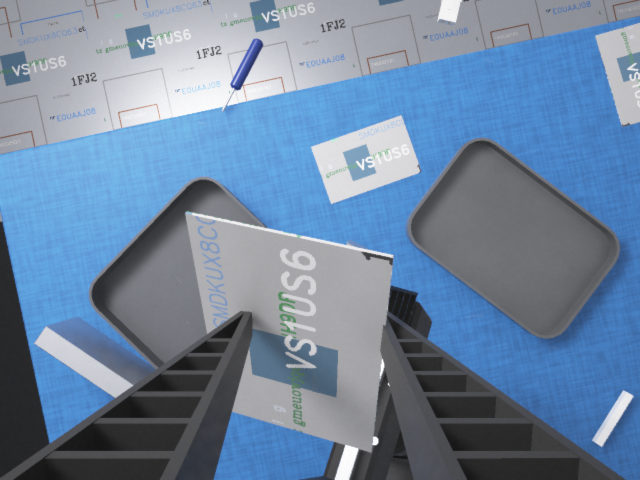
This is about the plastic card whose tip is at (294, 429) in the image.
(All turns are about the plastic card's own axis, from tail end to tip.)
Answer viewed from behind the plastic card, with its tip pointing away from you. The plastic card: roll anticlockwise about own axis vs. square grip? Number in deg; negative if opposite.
-18
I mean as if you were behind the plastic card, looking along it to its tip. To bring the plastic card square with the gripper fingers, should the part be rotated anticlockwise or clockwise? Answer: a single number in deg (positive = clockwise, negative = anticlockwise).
-18
